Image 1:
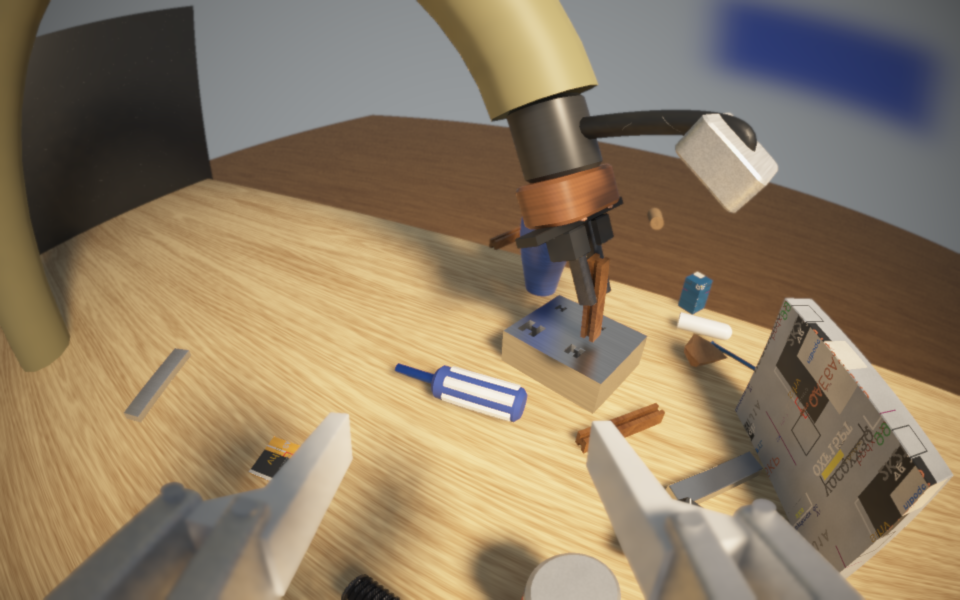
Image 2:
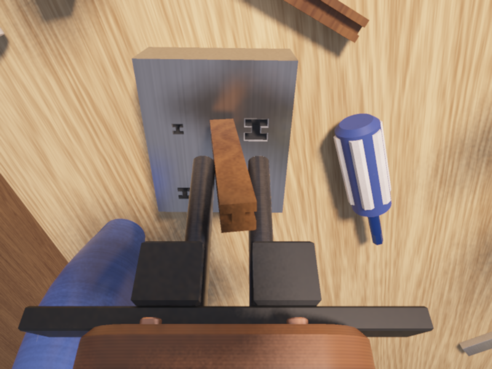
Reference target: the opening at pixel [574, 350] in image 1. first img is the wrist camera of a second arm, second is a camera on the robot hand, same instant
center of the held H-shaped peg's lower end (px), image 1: (590, 335)
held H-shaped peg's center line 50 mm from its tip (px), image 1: (596, 278)
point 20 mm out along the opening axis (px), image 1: (578, 327)
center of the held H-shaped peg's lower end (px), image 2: (221, 130)
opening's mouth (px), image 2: (256, 130)
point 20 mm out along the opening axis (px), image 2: (257, 148)
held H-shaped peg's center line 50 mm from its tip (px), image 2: (233, 190)
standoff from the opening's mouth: 5.7 mm
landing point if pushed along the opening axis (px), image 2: (222, 125)
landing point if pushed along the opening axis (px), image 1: (589, 341)
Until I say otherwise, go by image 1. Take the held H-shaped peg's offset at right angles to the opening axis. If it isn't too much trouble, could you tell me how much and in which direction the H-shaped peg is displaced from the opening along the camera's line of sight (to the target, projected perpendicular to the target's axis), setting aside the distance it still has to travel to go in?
13.7 mm away from the camera
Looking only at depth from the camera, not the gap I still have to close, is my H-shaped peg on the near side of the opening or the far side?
It's on the far side.
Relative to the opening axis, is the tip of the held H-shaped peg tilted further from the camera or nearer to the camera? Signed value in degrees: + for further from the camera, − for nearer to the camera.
7
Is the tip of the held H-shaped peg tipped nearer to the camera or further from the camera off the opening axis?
further
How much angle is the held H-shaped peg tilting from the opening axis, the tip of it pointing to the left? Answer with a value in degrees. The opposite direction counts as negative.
-3
